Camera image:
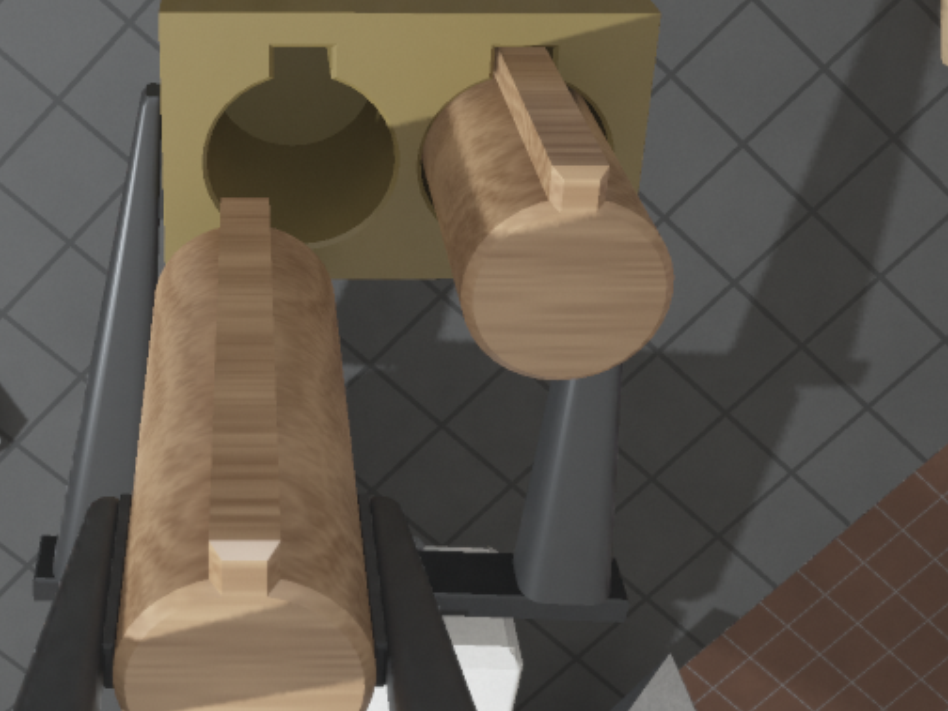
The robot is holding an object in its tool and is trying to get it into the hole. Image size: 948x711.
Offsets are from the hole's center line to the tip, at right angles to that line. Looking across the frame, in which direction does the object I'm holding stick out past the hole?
To the left.
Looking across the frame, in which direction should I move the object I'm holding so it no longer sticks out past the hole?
To the right.
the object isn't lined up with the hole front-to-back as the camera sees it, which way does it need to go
forward, toward the camera
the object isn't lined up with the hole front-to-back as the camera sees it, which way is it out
back, away from the camera
